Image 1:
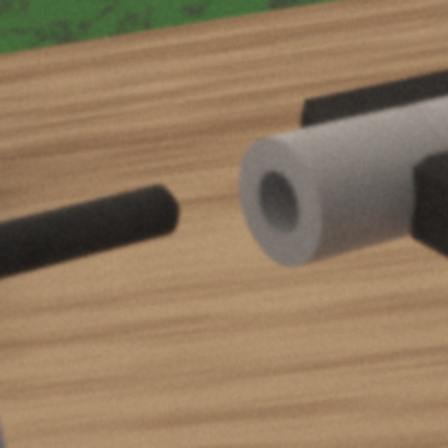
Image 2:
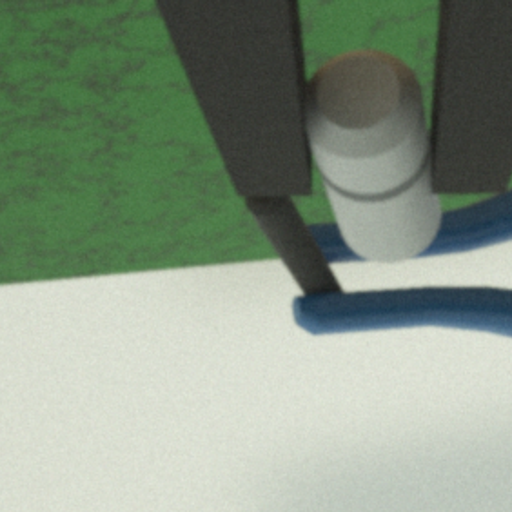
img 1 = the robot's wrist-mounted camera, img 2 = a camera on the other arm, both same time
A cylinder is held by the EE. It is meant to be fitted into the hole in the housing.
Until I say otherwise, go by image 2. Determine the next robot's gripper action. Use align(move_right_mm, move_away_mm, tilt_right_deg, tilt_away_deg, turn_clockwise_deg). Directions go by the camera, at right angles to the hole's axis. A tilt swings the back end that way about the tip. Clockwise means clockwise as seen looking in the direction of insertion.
align(11.9, -8.7, -4, 3, 0)
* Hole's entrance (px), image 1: (278, 202)
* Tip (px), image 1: (169, 207)
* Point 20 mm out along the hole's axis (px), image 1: (63, 255)
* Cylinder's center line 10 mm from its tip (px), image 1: (78, 230)
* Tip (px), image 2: (262, 192)
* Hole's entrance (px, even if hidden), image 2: (389, 216)
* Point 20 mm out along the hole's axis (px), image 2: (408, 288)
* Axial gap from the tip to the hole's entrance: 1.4 mm
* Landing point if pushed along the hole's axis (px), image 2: (260, 186)
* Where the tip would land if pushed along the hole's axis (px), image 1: (182, 204)

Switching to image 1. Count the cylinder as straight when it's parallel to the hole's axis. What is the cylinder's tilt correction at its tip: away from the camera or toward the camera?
The tip needs 5° toward the camera.
